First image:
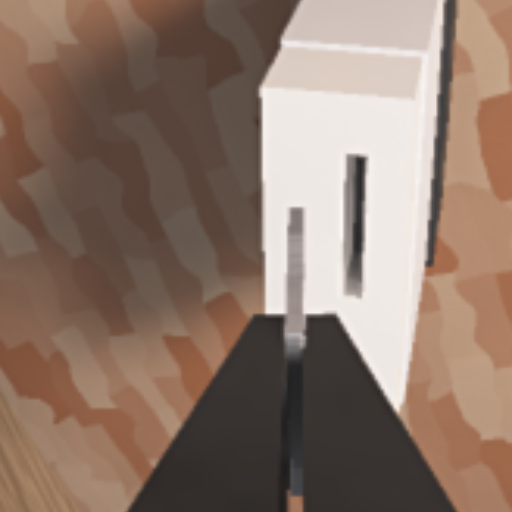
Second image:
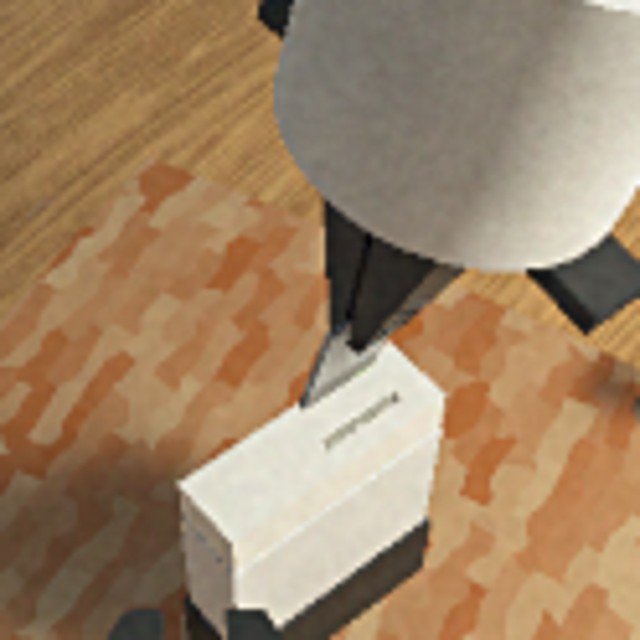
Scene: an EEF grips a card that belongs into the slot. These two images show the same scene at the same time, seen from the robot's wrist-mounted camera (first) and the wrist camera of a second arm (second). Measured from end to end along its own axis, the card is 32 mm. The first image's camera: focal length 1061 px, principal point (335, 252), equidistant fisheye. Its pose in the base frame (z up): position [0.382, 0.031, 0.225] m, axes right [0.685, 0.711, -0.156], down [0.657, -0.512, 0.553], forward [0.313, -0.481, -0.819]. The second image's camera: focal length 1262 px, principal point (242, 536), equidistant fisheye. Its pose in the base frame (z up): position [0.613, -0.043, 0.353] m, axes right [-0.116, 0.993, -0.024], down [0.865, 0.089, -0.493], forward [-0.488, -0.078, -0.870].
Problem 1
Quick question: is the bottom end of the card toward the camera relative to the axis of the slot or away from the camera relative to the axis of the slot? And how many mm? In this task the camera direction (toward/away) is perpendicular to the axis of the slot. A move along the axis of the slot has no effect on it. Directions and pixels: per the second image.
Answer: away, 2.4 mm
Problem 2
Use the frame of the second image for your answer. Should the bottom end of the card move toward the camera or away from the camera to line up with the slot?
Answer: toward
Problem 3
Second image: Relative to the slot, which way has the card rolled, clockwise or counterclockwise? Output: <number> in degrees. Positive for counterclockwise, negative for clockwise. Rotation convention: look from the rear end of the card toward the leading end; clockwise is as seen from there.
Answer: 2
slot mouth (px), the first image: (352, 230)
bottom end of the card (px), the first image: (298, 282)
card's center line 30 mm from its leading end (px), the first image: (296, 410)
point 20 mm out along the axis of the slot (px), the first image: (331, 311)
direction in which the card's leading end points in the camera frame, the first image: [-0.02, -0.48, 0.88]
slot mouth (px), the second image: (360, 419)
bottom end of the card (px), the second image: (336, 385)
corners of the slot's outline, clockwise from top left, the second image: (318, 441), (392, 390), (400, 397), (326, 449)
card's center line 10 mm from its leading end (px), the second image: (345, 363)
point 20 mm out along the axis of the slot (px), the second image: (364, 371)
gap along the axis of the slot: 10.3 mm
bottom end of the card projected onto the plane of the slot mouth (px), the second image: (334, 409)
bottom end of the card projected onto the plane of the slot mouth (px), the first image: (310, 243)
